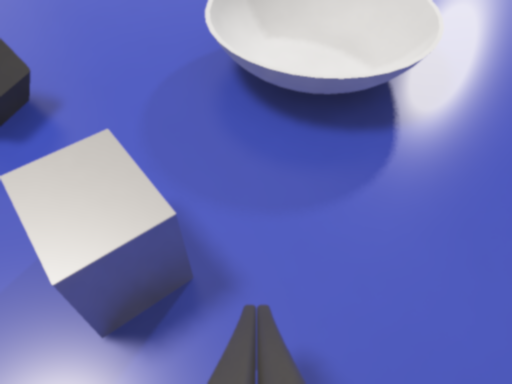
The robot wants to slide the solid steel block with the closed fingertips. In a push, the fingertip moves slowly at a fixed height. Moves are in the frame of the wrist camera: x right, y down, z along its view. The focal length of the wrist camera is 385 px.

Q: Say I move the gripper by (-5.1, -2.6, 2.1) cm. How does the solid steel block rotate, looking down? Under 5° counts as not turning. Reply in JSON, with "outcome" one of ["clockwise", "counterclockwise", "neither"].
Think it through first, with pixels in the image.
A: The push goes from (256, 320) to (129, 237).
In the image, it goes mostly left.
The center of mass is at (105, 231). Projected to the push's height, it's at (97, 218).
The push's line passes through the center of mass.
Pushing left, through the center of mass, slides it with almost no turn.
Answer: {"outcome": "neither"}

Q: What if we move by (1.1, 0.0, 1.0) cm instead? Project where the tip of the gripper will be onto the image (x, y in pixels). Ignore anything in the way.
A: (284, 311)

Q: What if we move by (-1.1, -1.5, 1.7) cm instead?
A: (229, 266)

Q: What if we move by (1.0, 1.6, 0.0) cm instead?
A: (284, 366)

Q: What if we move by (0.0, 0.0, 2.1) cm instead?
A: (256, 302)
